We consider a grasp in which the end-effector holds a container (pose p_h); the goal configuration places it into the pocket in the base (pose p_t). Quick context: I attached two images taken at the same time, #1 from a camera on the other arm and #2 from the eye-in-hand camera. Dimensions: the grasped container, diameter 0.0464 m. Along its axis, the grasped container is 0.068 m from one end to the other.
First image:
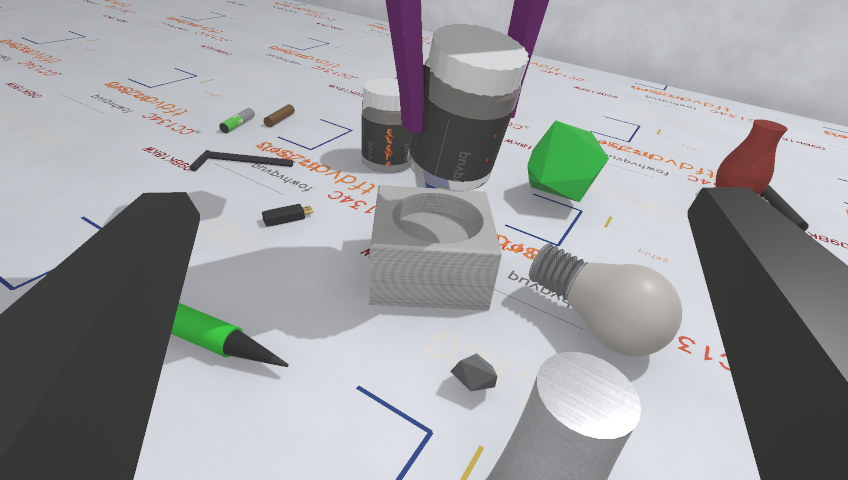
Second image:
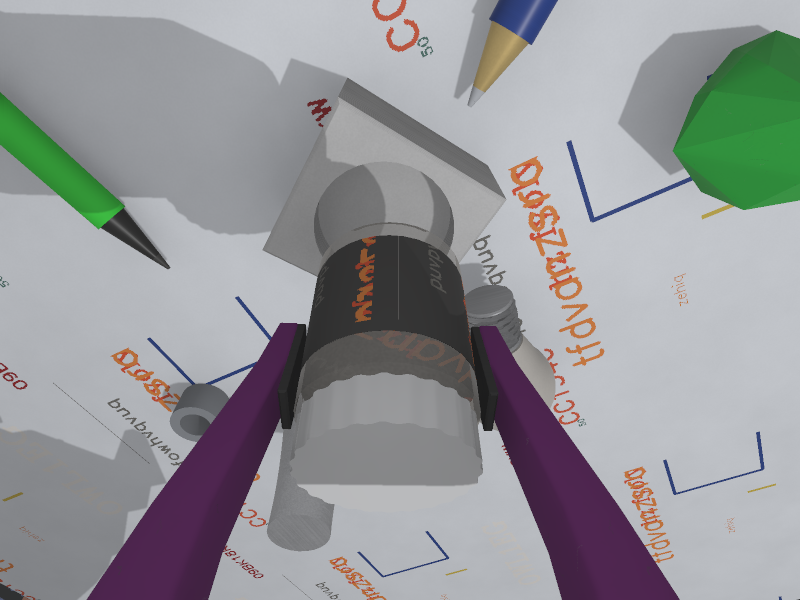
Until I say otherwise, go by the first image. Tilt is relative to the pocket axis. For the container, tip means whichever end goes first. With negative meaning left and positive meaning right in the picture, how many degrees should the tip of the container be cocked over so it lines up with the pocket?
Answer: 7°
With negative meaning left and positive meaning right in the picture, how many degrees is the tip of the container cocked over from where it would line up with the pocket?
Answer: -7°
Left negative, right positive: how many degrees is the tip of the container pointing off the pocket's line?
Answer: -7°
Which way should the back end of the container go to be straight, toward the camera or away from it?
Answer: Away from the camera, by 10°.
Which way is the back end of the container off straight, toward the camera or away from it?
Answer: Toward the camera, by 10°.
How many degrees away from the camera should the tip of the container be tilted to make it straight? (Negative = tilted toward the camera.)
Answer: -10°
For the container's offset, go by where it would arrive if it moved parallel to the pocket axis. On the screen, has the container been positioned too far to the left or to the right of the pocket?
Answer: It has been positioned too far to the right.
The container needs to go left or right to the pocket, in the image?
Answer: Left
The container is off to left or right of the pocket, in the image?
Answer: Right
